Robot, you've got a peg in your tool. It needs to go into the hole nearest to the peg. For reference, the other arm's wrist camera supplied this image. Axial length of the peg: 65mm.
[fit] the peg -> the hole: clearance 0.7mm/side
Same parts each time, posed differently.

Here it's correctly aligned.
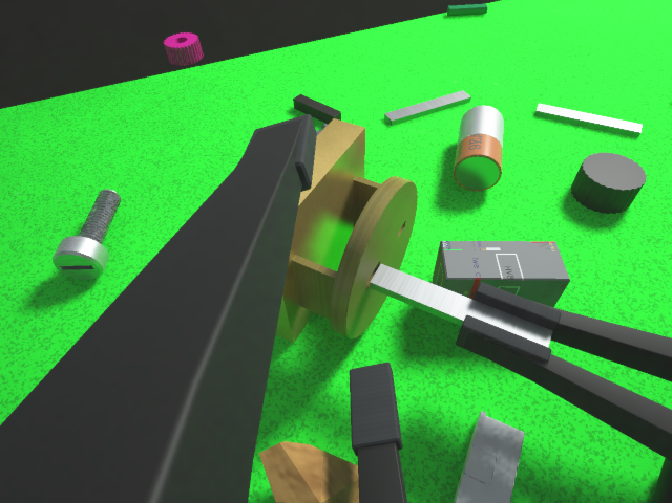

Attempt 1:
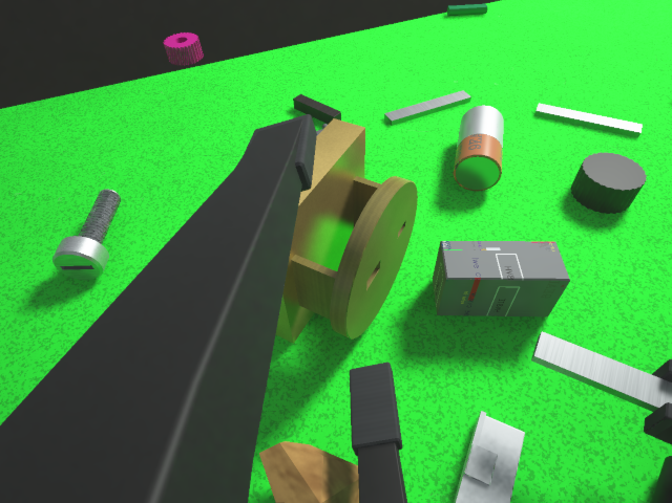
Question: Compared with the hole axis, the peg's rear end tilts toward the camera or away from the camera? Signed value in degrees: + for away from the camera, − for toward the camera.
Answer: 0
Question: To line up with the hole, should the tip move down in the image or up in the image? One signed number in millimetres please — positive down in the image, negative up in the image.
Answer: -1.7
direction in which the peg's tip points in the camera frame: [-0.88, -0.35, 0.34]
